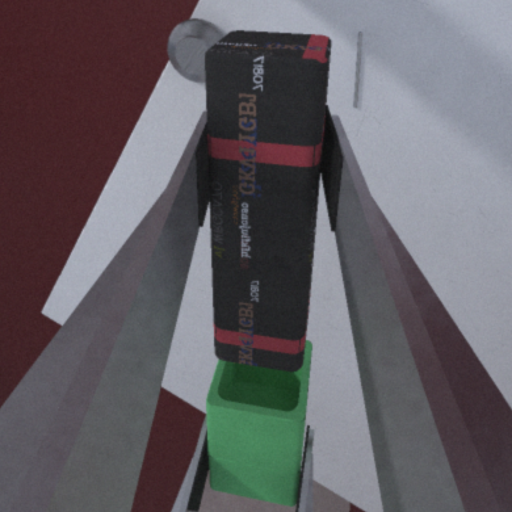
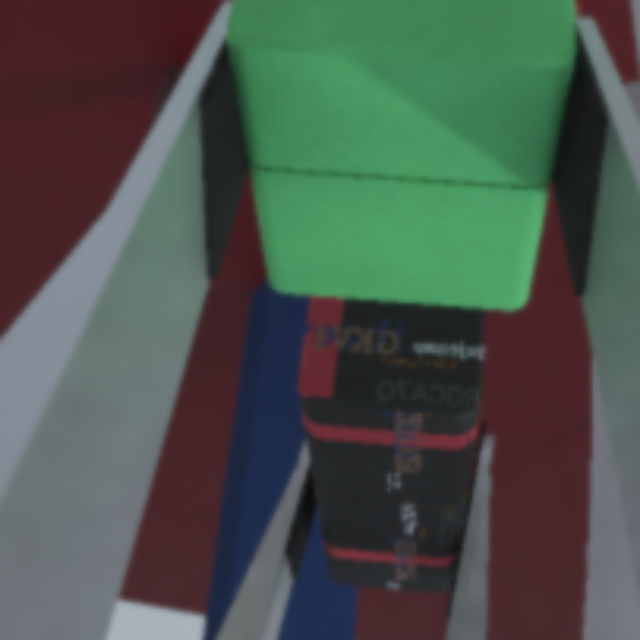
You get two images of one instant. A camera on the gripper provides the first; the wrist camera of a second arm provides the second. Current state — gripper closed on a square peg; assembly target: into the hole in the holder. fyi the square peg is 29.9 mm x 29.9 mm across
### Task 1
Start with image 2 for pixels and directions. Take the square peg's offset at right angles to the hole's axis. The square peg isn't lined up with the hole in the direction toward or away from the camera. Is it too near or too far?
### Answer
Too near

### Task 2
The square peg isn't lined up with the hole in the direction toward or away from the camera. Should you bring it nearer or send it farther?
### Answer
Farther

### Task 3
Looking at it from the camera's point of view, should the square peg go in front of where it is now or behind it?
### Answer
behind

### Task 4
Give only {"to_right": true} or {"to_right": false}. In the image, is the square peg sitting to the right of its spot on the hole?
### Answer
{"to_right": false}
